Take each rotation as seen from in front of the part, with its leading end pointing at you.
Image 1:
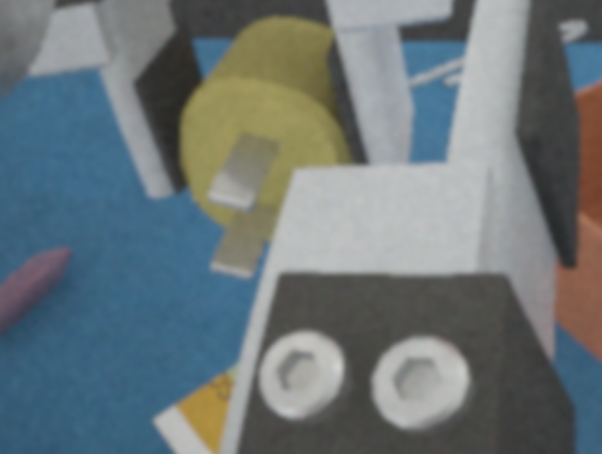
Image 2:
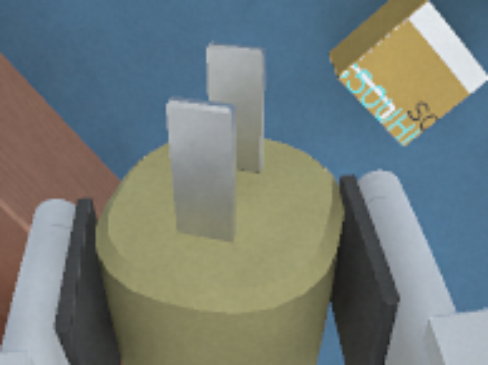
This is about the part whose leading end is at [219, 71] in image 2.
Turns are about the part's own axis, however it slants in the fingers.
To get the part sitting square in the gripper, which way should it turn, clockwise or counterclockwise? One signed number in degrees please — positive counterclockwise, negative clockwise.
20

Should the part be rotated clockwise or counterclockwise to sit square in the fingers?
Counterclockwise

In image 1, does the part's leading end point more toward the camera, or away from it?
Toward
